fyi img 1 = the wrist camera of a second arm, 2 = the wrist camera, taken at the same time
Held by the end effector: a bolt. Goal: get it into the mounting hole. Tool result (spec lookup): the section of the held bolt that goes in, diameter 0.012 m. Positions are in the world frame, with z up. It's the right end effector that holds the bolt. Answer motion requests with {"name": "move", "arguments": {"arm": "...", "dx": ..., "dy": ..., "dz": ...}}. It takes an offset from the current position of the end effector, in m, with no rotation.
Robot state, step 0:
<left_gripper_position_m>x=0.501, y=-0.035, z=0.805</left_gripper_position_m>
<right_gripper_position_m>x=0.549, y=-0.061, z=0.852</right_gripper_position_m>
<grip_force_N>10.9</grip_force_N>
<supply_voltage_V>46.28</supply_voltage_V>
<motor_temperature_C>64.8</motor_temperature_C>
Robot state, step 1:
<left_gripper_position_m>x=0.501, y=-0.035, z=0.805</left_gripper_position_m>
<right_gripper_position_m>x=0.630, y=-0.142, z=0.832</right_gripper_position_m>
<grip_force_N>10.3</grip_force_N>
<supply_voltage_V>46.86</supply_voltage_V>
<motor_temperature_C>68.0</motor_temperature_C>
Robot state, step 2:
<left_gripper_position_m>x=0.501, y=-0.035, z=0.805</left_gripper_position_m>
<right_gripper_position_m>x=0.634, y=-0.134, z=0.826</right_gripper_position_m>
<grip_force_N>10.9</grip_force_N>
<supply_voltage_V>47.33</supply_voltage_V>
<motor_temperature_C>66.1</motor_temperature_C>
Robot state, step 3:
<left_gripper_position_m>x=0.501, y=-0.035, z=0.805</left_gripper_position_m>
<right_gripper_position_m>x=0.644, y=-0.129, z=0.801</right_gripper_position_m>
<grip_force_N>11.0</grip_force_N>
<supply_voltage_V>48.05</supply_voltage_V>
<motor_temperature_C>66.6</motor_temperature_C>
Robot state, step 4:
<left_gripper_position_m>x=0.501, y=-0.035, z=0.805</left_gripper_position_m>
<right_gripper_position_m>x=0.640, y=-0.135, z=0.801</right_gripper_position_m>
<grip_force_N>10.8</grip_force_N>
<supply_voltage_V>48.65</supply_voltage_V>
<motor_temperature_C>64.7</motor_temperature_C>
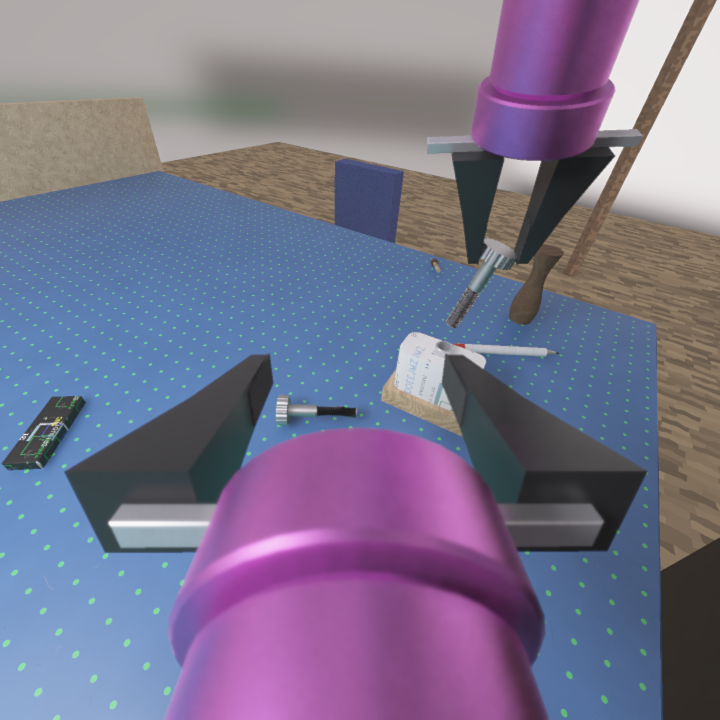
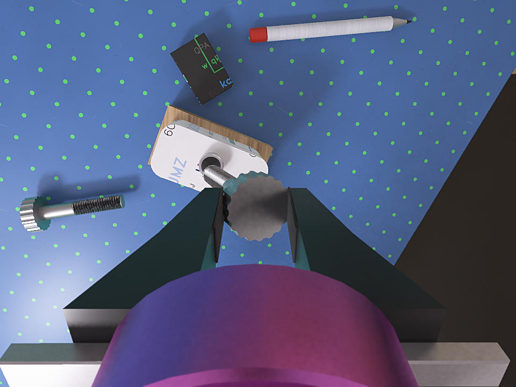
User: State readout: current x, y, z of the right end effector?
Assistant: x=0.640, y=-0.135, z=0.801
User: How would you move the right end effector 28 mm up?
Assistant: {"name": "move", "arguments": {"arm": "right", "dx": 0.000, "dy": 0.000, "dz": 0.028}}
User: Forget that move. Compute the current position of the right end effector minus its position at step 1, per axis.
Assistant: x=0.010, y=0.007, z=-0.031
